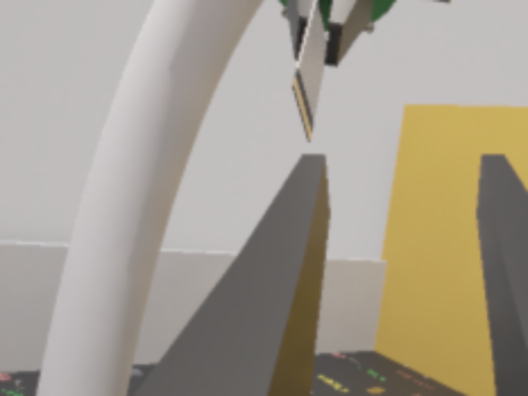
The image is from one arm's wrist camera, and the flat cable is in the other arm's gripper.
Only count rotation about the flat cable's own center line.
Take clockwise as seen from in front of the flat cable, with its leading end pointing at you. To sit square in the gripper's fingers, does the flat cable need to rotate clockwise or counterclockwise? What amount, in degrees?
Clockwise, 20 deg
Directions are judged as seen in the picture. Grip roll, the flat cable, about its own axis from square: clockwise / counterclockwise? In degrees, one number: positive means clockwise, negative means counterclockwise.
-20
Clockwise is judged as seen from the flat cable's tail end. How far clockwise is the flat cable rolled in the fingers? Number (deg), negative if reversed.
20
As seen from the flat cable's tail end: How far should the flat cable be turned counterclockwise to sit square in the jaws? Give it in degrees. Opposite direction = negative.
20
